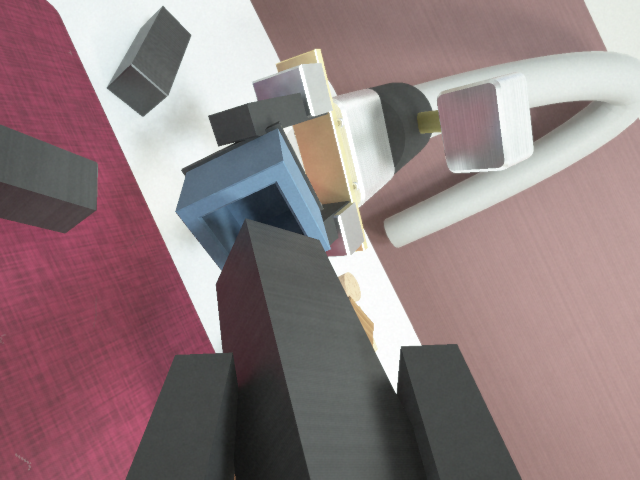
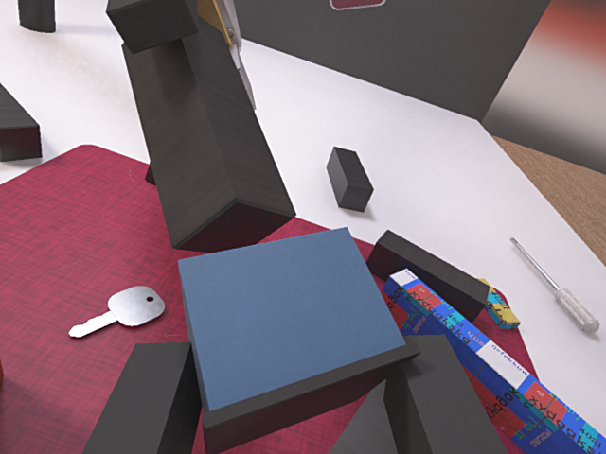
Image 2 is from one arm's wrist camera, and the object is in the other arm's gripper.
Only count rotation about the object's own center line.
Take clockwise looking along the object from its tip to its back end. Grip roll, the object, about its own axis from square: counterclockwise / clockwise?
counterclockwise

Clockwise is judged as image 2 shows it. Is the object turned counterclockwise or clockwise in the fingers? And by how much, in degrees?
29° counterclockwise

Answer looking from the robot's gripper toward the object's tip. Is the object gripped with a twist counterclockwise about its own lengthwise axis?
no
